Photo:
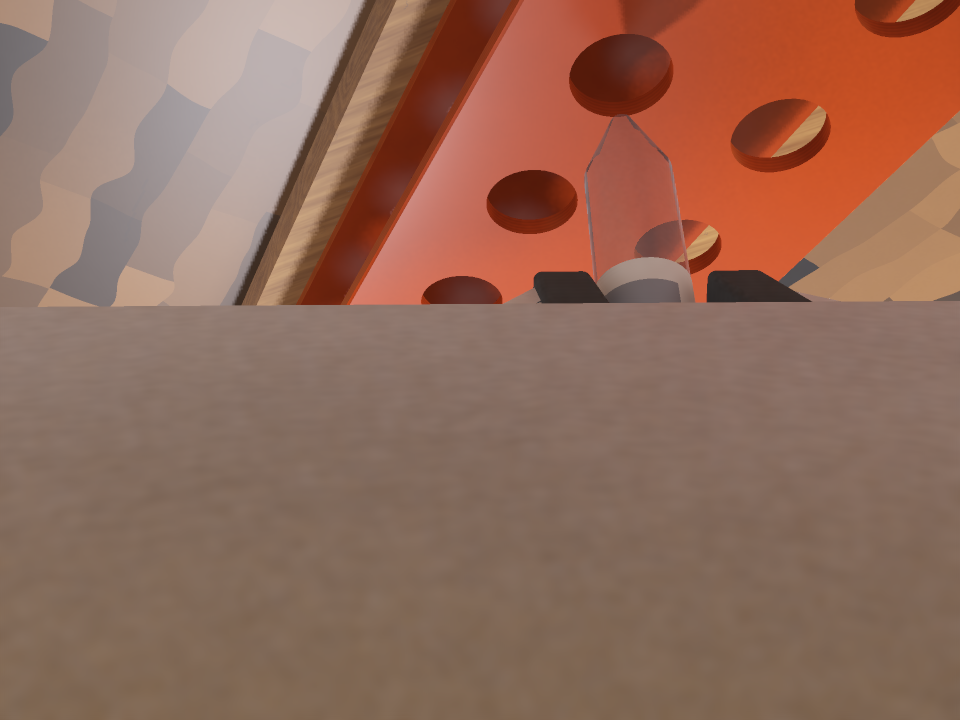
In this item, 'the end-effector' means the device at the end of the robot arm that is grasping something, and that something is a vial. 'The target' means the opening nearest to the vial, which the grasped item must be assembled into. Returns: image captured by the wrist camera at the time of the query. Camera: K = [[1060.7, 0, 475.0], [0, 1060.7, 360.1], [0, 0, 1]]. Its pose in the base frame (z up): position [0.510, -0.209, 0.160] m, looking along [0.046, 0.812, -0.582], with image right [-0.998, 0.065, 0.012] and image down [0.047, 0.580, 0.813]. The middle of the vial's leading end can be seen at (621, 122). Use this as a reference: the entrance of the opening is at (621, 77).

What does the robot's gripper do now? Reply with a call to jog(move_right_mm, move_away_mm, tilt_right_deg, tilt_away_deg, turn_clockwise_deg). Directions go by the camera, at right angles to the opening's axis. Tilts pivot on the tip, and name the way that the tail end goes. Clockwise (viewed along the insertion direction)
jog(0.8, -0.4, 0, 0, 0)
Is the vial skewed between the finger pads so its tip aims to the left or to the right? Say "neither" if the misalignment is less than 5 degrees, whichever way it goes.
neither
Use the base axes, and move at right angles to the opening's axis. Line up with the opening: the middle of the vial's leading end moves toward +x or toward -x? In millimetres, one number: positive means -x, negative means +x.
0.7
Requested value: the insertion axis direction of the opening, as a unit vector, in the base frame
[0.00, 0.00, -1.00]
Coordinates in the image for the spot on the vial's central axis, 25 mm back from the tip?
(639, 264)
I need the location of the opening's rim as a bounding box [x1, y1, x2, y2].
[569, 33, 673, 116]
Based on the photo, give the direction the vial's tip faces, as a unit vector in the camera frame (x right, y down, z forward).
[-0.01, -0.81, 0.58]
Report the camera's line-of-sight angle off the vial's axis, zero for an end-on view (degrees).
42 degrees
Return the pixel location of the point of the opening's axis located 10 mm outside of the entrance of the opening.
(627, 126)
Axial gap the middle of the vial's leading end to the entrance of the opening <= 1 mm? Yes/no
No
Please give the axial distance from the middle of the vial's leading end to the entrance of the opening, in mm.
8.4 mm
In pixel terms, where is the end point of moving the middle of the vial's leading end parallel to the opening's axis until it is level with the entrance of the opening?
(615, 80)
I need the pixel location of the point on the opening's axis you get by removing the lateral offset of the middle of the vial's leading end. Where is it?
(626, 118)
